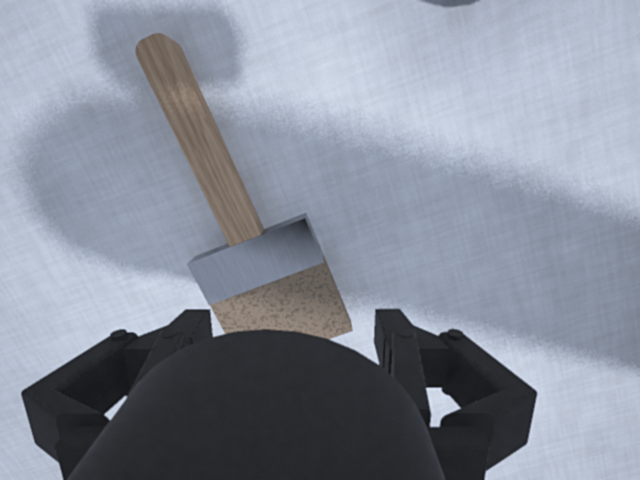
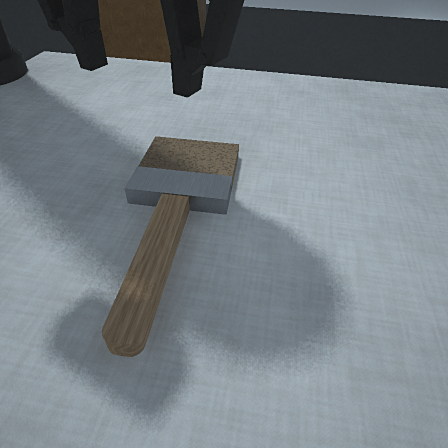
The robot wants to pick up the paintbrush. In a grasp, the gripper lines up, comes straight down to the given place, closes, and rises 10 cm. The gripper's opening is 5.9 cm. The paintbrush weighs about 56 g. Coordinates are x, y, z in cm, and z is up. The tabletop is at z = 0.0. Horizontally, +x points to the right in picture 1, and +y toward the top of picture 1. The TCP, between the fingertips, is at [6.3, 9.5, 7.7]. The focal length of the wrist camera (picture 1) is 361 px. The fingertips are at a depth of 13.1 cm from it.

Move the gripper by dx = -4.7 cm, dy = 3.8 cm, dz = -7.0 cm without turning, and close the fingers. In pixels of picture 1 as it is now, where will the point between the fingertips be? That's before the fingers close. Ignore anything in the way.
[210, 192]

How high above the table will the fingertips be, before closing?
0.7 cm

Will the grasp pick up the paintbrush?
Yes

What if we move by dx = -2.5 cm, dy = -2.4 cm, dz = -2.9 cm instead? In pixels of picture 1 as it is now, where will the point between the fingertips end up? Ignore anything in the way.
[244, 340]

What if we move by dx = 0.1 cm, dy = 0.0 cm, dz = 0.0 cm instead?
[295, 325]
